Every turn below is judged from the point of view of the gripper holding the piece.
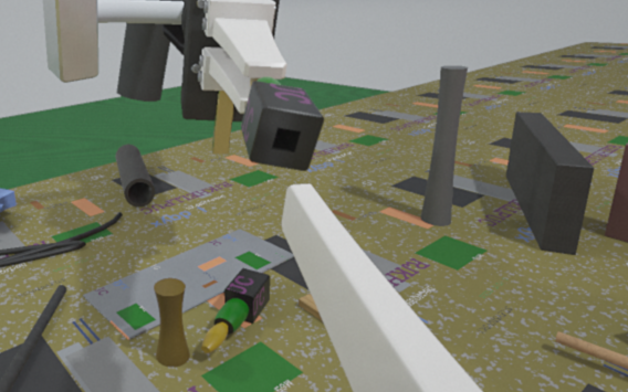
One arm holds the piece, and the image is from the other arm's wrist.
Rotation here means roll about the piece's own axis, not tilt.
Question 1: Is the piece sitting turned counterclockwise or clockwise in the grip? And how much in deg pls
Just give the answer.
counterclockwise, 6.4°
